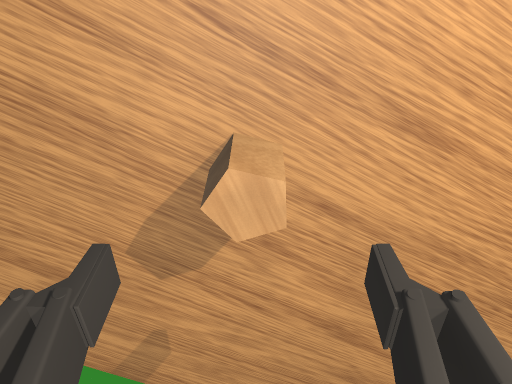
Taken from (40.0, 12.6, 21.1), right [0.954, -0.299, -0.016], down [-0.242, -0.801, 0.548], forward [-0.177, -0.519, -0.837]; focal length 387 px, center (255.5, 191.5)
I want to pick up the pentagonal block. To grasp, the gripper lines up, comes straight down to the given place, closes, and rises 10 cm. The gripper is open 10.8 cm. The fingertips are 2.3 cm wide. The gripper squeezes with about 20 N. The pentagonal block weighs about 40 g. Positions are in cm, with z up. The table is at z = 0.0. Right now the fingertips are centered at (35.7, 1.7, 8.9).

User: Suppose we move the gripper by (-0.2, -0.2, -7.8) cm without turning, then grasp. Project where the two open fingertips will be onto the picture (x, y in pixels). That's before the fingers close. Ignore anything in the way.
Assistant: (156, 176) and (335, 175)

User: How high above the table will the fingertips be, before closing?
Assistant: 1.1 cm

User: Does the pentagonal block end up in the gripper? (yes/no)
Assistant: yes

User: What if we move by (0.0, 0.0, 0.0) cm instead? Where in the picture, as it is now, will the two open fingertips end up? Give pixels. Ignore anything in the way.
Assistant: (116, 264) and (367, 264)

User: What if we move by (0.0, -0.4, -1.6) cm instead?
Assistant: (130, 245) and (361, 245)

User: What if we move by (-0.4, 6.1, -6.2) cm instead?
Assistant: (88, 86) and (311, 84)

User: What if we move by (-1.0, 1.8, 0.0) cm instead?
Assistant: (73, 236) and (336, 237)

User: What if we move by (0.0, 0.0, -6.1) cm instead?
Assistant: (150, 187) and (342, 187)

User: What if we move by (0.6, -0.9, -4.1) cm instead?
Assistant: (158, 218) and (364, 218)
